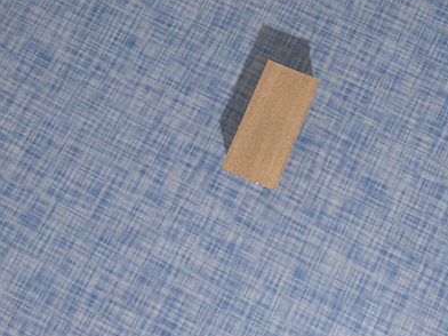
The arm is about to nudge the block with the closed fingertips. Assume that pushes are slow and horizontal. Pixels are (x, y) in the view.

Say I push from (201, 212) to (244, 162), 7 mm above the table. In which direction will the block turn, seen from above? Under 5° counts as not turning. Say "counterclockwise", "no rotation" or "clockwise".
no rotation
